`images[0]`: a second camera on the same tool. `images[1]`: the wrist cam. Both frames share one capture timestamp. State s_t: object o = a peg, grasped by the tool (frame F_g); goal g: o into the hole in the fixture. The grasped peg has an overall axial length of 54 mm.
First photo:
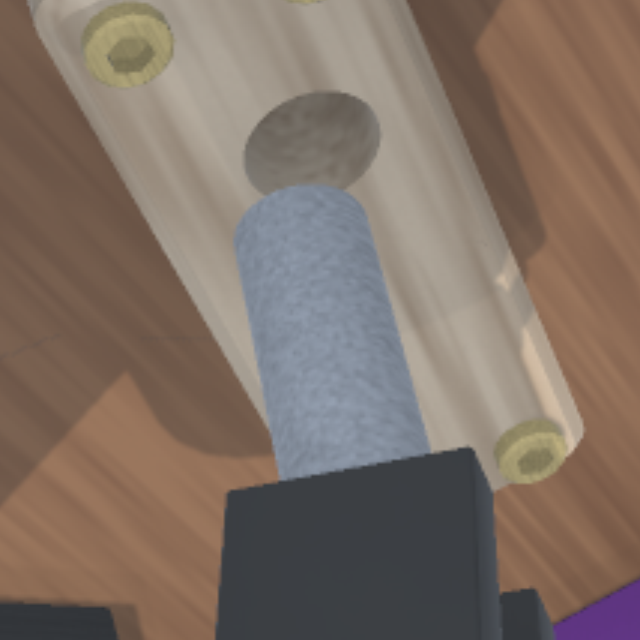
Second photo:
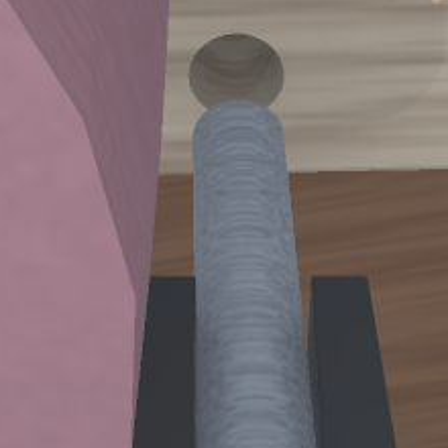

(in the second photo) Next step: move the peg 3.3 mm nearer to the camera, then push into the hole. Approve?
Not yet. Swing the peg's back end 6.5° nearer to the camera, pivoting on its tip. Then make that move, and slide it straight in.
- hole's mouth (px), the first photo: (312, 148)
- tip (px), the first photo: (301, 234)
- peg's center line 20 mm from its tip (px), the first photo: (352, 450)
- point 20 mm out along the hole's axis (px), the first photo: (391, 330)
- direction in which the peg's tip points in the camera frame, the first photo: [-0.16, -0.60, 0.78]
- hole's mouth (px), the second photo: (236, 76)
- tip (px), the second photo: (238, 137)
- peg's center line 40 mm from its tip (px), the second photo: (255, 431)
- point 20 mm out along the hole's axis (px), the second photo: (240, 173)
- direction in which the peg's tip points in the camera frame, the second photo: [0.00, -0.48, 0.88]
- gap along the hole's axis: 7.9 mm
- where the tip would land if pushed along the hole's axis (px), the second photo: (236, 100)
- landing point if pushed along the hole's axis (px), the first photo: (273, 166)
